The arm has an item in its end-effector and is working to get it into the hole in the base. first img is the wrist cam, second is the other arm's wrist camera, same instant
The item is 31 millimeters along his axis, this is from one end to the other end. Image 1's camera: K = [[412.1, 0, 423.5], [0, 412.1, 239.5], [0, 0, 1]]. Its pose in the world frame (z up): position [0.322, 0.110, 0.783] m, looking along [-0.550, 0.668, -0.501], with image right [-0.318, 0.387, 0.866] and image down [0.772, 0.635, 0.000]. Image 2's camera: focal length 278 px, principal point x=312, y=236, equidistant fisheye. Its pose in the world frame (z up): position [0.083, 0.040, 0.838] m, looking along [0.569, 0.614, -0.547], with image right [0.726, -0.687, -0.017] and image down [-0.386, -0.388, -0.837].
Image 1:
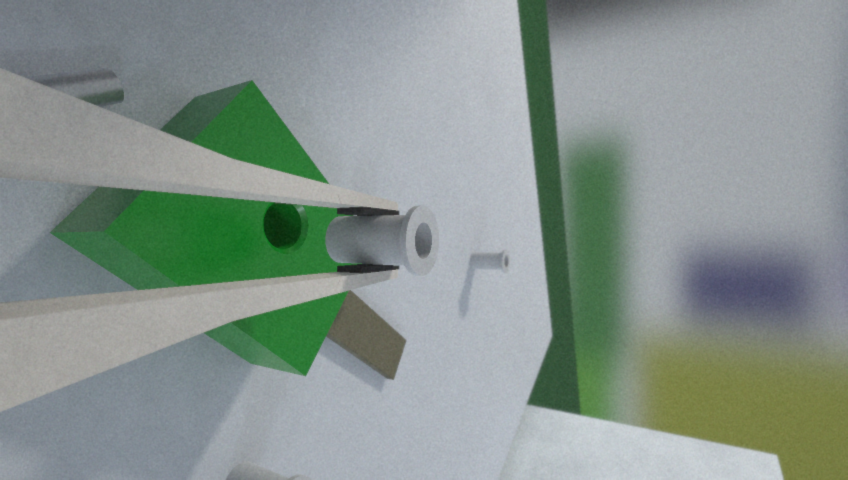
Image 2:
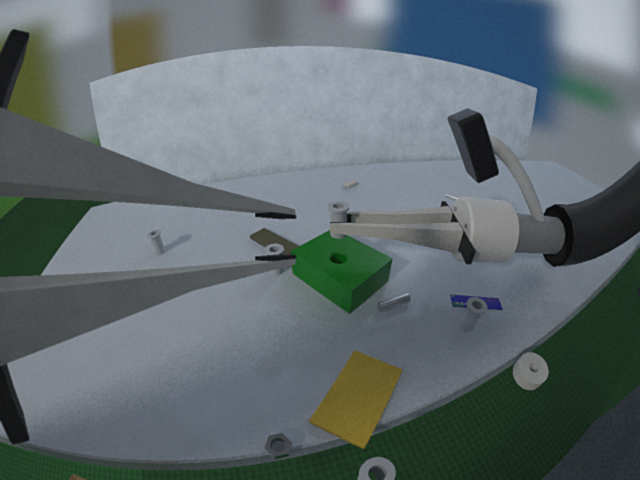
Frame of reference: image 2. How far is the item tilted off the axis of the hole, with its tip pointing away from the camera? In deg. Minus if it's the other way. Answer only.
-1
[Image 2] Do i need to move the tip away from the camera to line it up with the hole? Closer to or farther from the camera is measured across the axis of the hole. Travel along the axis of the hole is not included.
no
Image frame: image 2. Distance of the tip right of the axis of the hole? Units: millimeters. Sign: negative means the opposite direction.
-1.2
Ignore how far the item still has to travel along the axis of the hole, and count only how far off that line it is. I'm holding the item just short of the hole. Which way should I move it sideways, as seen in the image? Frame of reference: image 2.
Right.
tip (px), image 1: x=341, y=239
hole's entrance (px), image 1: x=286, y=224
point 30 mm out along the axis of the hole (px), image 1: x=352, y=223
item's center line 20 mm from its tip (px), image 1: x=392, y=240
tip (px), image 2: x=338, y=234
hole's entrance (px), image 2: x=338, y=257
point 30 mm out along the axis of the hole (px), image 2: x=339, y=232
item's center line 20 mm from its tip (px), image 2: x=338, y=216
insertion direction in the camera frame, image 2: [0.02, 0.84, 0.55]
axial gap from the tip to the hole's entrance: 24.1 mm
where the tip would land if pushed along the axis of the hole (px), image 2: x=337, y=254
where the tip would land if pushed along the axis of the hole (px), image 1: x=289, y=239
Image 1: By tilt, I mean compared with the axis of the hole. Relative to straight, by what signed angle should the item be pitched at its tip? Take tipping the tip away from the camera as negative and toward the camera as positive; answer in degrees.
-2°
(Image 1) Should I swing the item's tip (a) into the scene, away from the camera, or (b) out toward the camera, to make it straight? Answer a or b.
a
